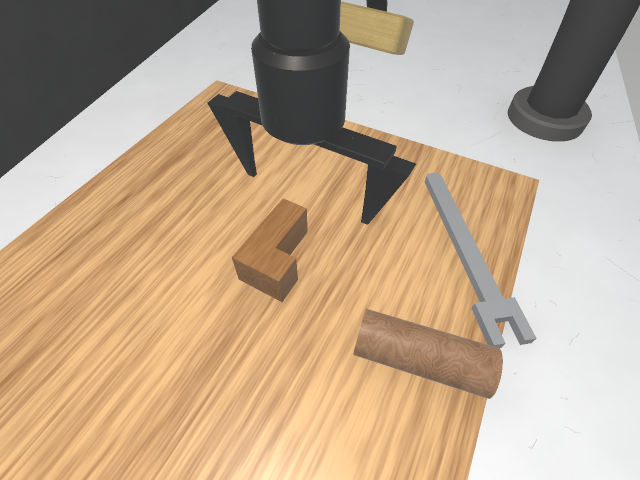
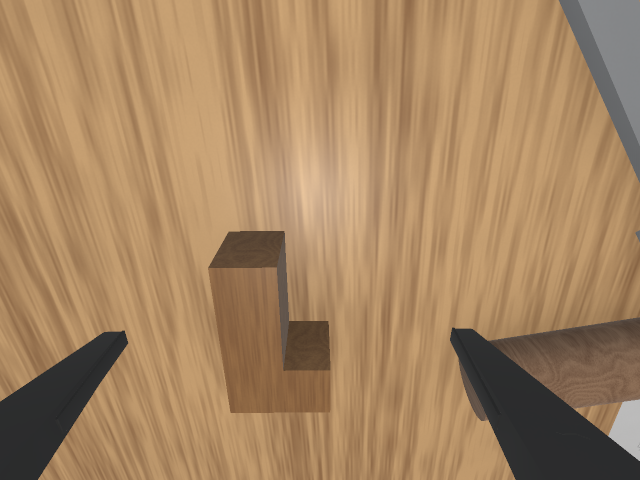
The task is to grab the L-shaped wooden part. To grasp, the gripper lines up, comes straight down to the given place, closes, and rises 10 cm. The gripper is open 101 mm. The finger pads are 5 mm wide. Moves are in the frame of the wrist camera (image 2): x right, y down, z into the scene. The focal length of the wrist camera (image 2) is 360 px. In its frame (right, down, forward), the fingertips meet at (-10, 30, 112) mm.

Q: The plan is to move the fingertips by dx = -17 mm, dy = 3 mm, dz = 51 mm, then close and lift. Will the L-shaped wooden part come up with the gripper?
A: Yes.

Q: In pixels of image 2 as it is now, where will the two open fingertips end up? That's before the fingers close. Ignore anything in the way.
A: (149, 313) and (371, 311)

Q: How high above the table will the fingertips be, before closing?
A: 15 mm
